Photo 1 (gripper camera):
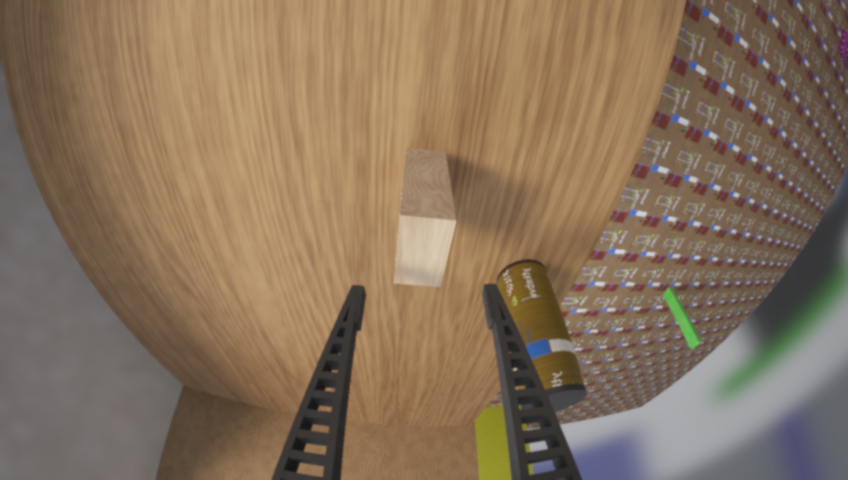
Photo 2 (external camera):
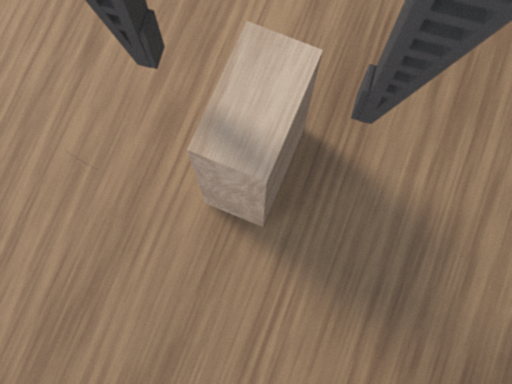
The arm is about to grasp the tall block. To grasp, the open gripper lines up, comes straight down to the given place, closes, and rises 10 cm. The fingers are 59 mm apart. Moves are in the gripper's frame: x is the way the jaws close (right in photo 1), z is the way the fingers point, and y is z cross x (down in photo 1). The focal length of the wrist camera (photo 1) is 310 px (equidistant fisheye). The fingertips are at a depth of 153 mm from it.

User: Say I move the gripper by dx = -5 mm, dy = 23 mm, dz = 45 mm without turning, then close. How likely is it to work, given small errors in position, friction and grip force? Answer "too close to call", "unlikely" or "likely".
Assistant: too close to call
